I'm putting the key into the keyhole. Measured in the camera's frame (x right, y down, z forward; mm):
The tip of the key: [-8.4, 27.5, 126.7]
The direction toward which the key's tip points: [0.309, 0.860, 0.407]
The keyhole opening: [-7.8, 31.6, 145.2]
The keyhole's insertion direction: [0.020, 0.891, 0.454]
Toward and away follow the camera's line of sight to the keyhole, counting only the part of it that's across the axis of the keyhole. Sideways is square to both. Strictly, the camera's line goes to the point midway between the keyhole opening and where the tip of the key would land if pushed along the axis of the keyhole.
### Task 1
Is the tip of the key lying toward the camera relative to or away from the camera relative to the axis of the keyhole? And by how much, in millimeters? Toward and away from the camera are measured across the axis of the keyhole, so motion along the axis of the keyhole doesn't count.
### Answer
toward, 14.5 mm
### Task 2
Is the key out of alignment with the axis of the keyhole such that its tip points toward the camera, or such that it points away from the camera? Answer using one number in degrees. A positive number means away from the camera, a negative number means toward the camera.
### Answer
-3
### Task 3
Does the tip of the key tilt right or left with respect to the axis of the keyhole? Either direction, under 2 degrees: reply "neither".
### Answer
right
